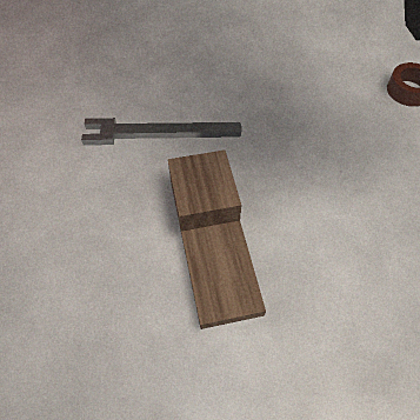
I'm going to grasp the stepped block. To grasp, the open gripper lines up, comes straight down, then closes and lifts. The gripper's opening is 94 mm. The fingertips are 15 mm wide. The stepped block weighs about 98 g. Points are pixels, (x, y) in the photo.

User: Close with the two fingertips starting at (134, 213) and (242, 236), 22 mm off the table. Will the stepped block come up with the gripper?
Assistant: No.
